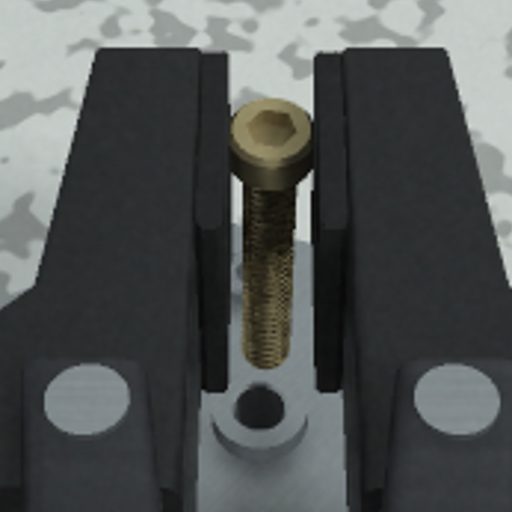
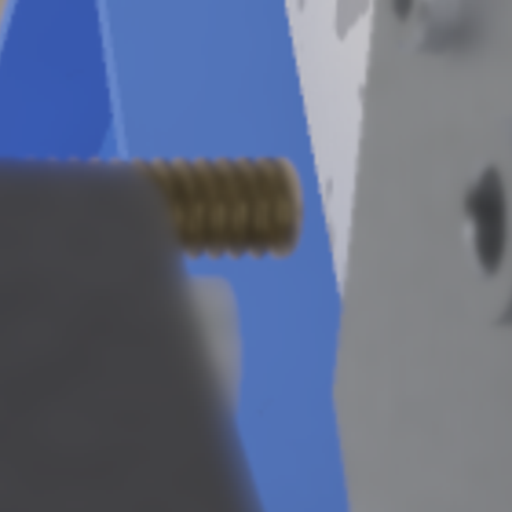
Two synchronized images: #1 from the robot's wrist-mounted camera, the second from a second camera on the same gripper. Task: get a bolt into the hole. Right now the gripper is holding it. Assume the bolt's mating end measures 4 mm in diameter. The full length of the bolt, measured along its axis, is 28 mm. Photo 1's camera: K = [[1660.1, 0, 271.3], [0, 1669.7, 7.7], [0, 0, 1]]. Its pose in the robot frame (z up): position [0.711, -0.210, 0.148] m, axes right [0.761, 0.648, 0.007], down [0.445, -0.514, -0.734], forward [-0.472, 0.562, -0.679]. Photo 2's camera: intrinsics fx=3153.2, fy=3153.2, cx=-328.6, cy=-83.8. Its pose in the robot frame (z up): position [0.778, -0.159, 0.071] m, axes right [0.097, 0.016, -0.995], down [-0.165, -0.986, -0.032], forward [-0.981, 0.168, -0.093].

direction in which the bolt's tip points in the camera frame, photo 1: [-0.02, 0.69, 0.72]
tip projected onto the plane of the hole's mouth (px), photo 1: (265, 406)
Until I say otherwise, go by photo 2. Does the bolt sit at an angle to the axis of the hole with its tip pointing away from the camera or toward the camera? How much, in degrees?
away, 3°
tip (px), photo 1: (265, 350)
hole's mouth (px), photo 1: (259, 406)
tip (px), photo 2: (287, 207)
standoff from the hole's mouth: 7.9 mm
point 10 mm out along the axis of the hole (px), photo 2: (231, 214)
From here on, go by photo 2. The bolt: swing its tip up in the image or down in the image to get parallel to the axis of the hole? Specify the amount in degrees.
down, 2°
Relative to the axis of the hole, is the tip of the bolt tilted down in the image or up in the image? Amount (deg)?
up, 2°
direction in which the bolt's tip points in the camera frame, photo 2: [0.99, 0.00, 0.15]
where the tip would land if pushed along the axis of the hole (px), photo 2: (488, 211)
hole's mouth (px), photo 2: (484, 220)
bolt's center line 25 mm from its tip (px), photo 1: (270, 156)
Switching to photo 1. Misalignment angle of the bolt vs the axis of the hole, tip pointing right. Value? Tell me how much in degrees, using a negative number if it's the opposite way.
-1
